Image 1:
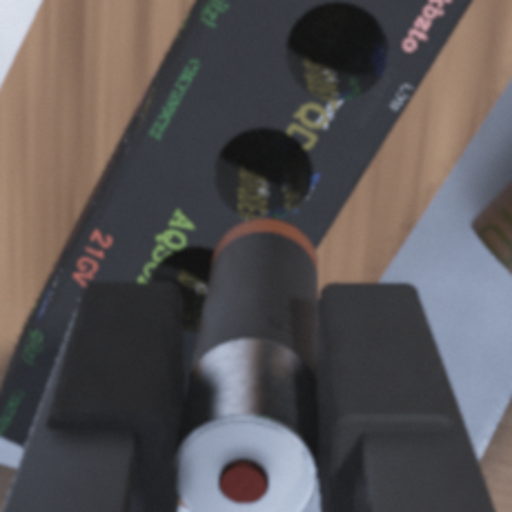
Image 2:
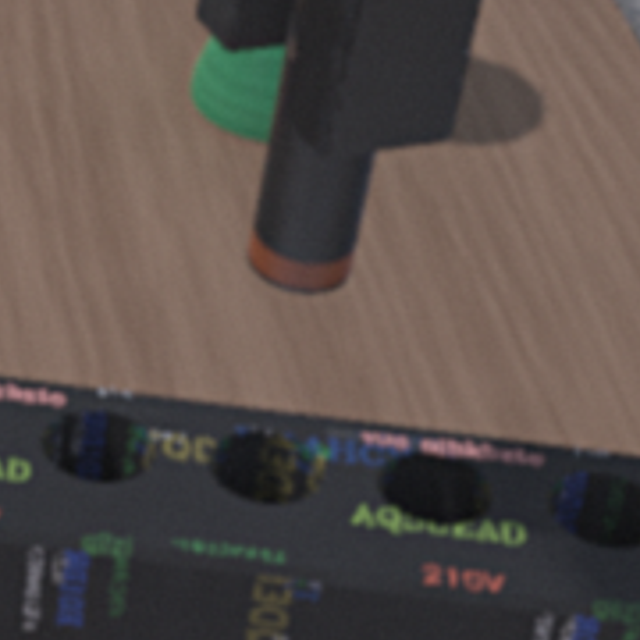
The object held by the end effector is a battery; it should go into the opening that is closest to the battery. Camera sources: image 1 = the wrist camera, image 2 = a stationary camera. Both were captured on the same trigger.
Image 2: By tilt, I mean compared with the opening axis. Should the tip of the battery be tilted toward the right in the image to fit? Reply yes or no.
yes
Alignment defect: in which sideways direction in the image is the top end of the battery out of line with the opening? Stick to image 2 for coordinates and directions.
Right
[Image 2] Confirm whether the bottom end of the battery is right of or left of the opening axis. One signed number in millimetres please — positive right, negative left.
0.5
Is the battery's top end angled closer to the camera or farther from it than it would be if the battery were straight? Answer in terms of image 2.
It's angled closer to the camera.
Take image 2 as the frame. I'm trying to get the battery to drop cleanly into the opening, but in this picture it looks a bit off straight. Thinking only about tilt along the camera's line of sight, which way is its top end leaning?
Toward the camera
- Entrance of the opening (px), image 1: (263, 174)
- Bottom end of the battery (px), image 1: (265, 264)
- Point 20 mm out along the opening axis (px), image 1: (264, 219)
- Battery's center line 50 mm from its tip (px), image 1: (244, 477)
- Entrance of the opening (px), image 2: (265, 467)
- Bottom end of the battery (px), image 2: (298, 263)
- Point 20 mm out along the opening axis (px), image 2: (282, 354)
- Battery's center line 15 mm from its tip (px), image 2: (316, 174)
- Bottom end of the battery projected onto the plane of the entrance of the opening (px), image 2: (269, 466)
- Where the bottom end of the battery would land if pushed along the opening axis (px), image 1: (263, 178)
